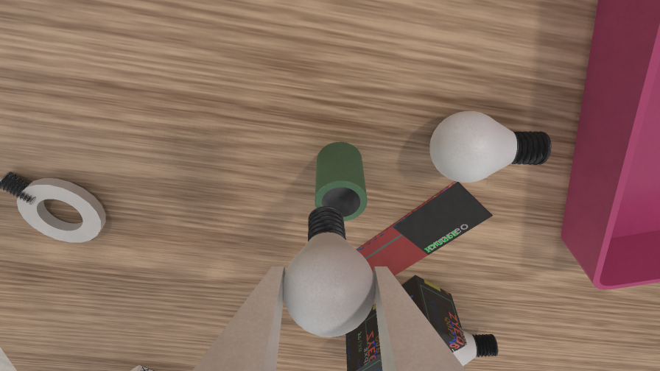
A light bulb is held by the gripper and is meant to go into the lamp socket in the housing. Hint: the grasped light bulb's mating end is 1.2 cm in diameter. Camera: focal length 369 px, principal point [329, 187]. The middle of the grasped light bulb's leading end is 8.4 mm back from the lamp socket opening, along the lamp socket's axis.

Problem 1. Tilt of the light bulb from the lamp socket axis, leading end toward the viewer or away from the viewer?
Toward
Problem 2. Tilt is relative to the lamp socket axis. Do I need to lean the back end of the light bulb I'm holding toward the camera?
Yes.
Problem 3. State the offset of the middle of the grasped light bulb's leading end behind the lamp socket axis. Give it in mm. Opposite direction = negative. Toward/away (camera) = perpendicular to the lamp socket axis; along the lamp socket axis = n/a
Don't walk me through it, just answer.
-0.3
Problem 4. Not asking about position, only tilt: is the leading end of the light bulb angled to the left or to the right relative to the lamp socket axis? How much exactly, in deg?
Left, 2 deg
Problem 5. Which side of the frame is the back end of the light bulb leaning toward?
Right
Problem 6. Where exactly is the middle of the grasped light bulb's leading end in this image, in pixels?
[325, 218]
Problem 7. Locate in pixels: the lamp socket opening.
[341, 202]
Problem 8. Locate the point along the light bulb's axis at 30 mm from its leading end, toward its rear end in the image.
[329, 297]
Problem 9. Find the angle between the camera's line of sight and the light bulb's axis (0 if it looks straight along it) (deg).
44 deg
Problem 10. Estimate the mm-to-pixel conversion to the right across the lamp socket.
2.9
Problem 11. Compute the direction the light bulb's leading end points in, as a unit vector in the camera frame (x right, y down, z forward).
[-0.04, -0.64, 0.77]
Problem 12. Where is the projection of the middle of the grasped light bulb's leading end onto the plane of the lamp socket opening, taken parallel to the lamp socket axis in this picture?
[326, 202]
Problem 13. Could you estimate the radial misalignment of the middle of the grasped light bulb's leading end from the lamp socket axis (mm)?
5.2 mm
